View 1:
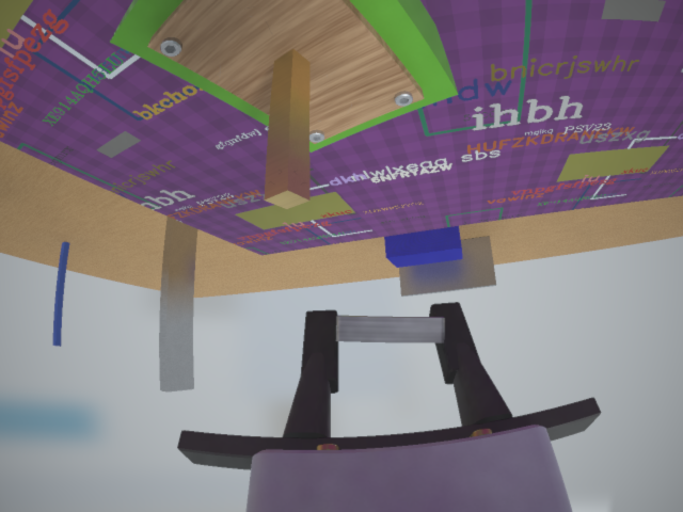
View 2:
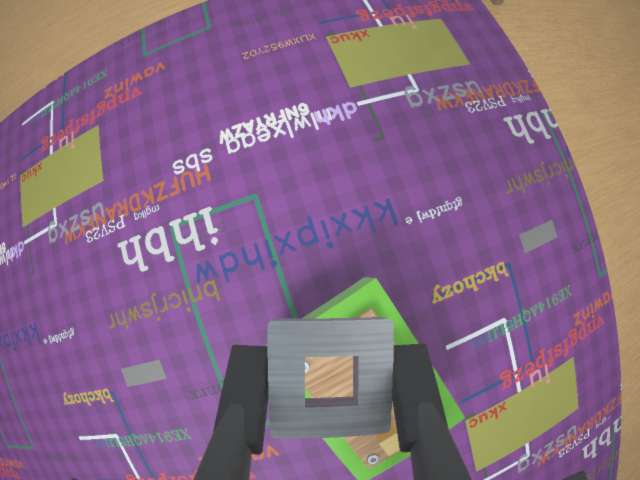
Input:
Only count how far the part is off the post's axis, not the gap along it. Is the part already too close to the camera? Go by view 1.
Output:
No

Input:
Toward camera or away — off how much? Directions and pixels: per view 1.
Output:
37.0 mm away from the camera.

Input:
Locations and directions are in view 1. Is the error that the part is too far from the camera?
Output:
Yes

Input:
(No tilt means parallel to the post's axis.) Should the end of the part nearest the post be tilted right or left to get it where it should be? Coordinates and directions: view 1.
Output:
left

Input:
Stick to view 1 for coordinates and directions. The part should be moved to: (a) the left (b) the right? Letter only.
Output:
a

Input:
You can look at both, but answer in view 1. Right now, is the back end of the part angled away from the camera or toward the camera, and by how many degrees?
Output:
Away from the camera, 3 degrees

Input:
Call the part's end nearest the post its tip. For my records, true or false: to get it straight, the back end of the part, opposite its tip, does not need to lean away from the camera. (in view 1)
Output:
True
